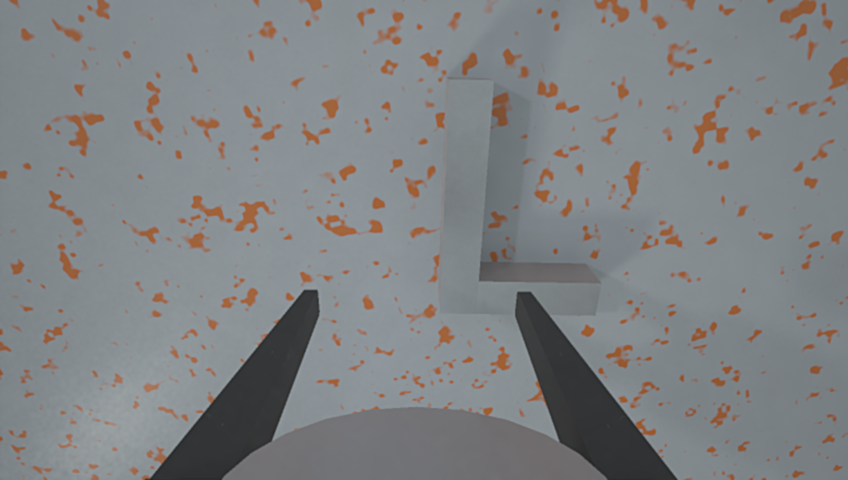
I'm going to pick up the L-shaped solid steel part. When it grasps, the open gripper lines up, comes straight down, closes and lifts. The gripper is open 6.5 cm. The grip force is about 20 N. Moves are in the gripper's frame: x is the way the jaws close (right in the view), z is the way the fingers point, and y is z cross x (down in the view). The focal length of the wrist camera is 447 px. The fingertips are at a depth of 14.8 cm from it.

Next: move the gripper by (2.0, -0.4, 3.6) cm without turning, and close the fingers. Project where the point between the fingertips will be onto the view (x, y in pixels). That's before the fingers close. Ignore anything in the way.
(466, 248)

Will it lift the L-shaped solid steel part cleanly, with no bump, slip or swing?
No

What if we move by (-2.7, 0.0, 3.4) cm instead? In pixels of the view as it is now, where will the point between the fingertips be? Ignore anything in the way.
(351, 258)

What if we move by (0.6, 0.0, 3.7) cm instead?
(433, 255)
